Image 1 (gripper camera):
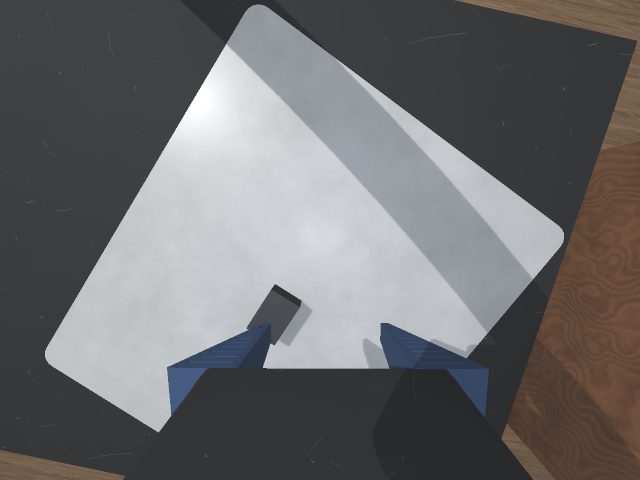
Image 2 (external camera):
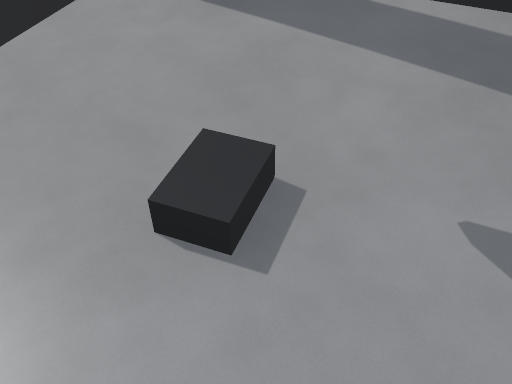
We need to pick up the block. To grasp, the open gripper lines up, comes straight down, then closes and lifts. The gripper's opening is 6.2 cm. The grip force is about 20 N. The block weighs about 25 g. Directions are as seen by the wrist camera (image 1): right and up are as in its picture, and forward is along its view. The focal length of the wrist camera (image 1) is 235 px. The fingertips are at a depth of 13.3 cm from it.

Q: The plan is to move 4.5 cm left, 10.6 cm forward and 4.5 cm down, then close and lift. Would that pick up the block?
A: No

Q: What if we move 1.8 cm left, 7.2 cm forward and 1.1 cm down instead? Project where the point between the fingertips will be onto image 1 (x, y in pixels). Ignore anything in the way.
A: [302, 312]

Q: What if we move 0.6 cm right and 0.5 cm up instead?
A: [335, 323]
